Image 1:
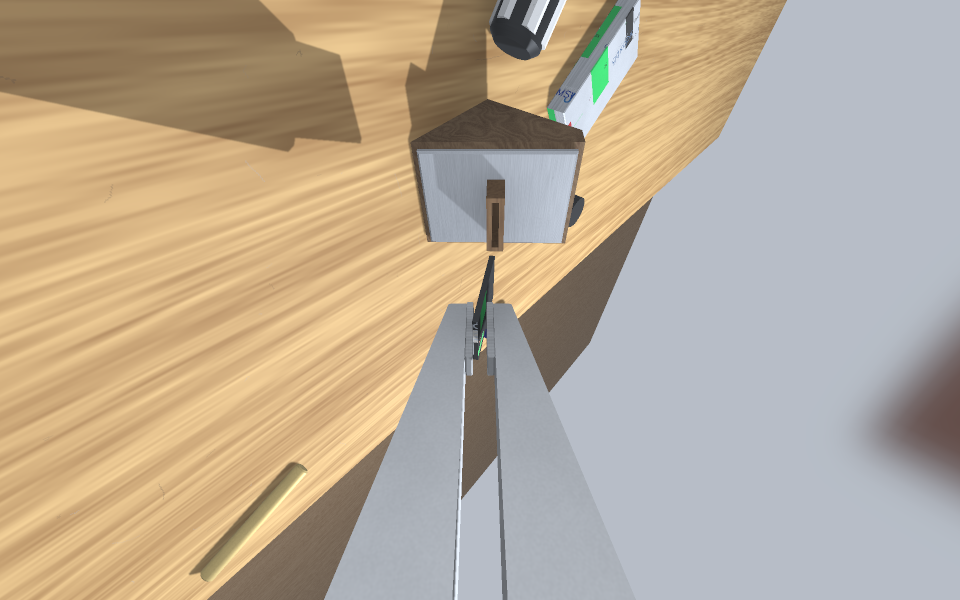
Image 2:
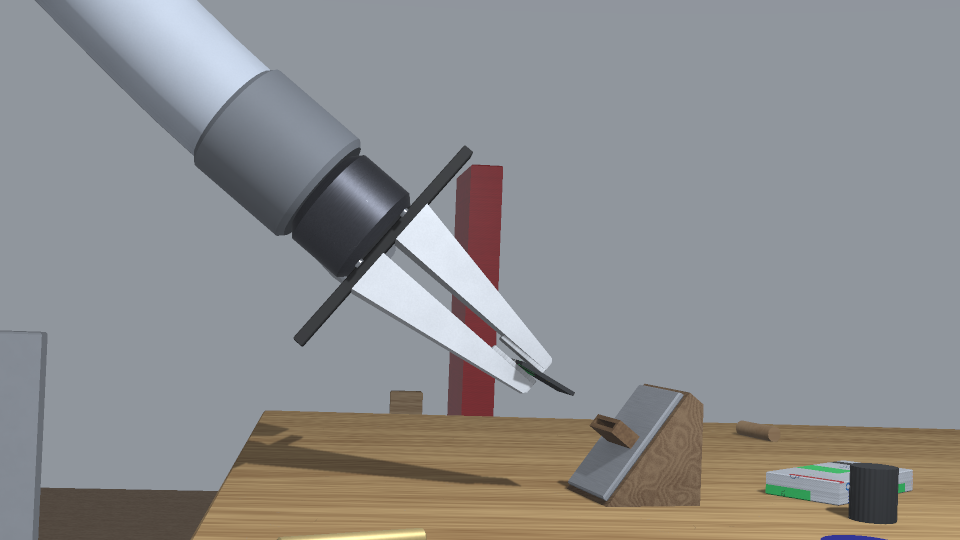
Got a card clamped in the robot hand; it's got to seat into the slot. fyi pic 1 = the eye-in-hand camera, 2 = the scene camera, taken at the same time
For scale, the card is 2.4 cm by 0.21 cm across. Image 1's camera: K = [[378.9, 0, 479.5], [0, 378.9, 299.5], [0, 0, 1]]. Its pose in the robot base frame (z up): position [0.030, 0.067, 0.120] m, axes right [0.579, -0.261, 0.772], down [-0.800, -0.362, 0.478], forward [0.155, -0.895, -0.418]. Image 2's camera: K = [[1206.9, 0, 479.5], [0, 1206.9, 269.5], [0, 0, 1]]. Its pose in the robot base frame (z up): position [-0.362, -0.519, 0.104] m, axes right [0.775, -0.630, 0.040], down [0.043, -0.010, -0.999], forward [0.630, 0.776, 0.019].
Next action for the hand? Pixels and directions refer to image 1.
Swing the card's tail end 9° to the right, pivoting on its leading end. Shift the card 1.0 mm to the right and 2.8 mm toward the viewer. Then guide it straight in.
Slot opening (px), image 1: [495, 226]
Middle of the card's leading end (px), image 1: [491, 277]
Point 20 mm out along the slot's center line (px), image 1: [494, 258]
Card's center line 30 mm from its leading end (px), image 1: [476, 337]
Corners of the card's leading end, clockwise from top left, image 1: [489, 254], [495, 255], [493, 296], [488, 295]
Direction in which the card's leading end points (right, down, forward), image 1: [0.19, -0.75, 0.63]
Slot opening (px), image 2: [604, 423]
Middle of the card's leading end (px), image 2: [566, 392]
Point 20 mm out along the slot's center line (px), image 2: [576, 399]
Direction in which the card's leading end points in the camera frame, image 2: [0.83, 0.51, 0.24]
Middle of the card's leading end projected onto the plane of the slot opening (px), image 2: [605, 425]
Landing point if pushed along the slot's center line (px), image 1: [492, 231]

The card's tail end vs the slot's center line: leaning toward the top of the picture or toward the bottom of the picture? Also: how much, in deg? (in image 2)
Down, 9°

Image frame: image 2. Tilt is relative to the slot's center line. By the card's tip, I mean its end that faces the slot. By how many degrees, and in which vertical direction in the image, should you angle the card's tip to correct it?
9° down
